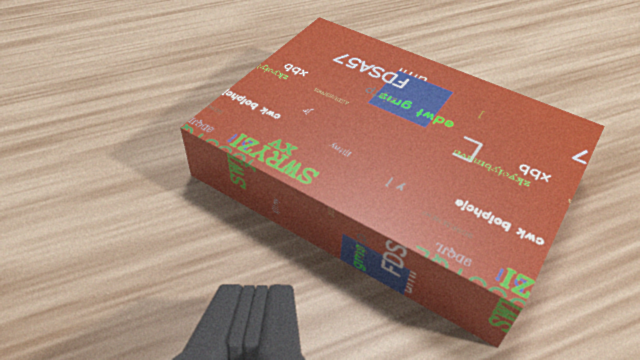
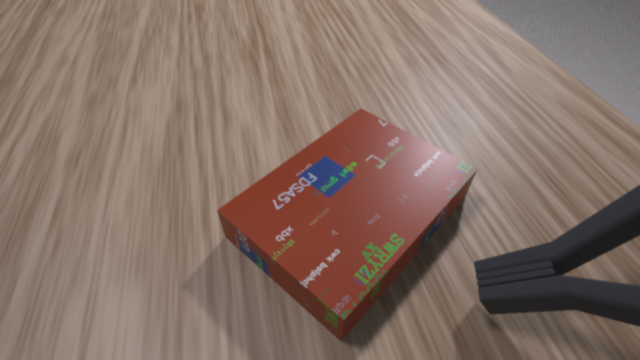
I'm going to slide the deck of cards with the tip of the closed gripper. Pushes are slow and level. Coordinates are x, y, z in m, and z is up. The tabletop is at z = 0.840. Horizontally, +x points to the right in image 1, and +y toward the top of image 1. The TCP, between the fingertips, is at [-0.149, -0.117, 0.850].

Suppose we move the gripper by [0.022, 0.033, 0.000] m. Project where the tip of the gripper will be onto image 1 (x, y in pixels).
[354, 190]

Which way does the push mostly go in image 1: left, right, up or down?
up

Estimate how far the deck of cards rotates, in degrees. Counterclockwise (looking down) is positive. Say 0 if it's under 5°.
0
